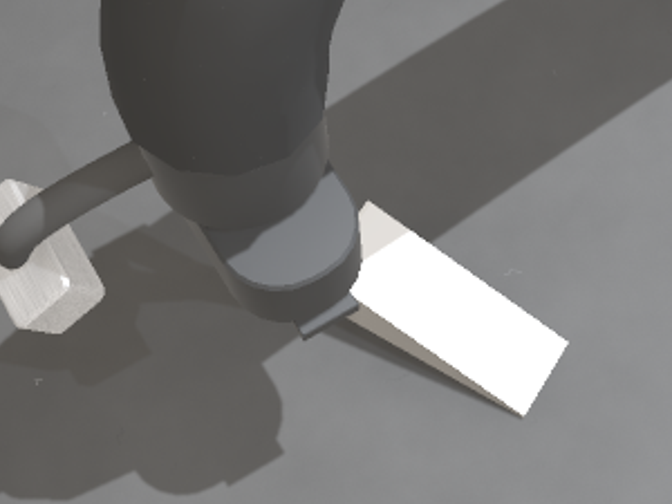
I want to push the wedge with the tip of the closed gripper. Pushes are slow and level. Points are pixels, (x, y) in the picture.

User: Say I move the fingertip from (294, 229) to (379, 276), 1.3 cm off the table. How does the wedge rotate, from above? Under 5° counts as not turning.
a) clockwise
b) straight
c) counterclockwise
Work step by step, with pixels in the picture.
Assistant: In the picture, it goes mostly right.
The center of mass is at (416, 298).
The push's line passes through the center of mass.
Pushing right, through the center of mass, slides it with almost no turn.
Answer: b
